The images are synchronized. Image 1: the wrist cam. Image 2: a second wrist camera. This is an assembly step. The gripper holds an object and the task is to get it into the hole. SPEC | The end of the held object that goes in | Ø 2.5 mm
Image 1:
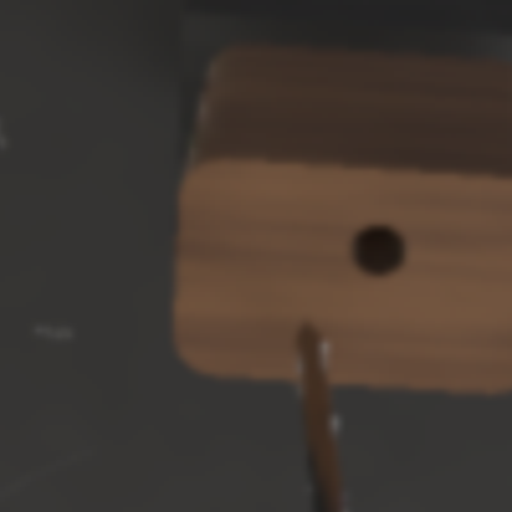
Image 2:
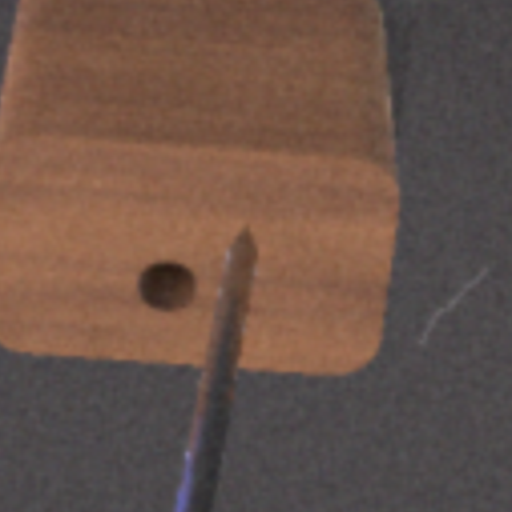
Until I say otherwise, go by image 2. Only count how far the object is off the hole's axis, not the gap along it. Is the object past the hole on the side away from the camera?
No
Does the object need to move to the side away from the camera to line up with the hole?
Yes
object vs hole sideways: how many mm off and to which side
6.2 mm, right
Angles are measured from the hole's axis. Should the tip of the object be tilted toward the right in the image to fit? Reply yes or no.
no
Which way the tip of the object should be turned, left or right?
It should be turned to the left.
